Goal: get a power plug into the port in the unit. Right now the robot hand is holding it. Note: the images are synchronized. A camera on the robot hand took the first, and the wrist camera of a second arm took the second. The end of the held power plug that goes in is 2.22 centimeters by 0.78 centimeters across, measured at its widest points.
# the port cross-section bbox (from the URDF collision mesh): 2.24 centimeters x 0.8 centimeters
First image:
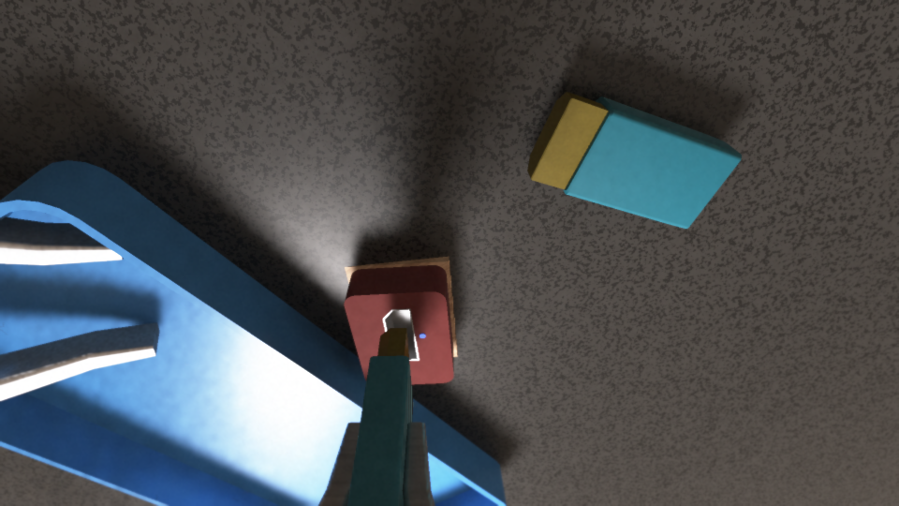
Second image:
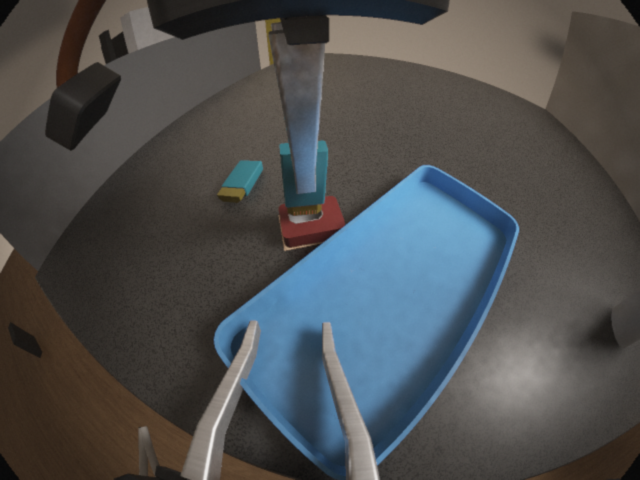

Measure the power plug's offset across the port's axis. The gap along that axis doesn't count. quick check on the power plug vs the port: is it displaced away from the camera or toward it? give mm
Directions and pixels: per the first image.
toward the camera, 0.8 mm
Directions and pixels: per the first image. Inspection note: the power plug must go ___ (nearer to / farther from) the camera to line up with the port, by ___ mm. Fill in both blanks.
Farther from, 0.8 mm
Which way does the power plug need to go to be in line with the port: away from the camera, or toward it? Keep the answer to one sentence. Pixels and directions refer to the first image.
It needs to go away from the camera.
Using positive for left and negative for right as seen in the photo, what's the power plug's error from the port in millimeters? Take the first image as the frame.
+1.0 mm
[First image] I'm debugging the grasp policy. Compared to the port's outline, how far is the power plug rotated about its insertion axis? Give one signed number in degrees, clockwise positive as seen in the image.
4.0°
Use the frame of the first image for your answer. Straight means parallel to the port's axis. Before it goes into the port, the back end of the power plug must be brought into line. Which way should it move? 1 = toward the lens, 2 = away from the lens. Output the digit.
1
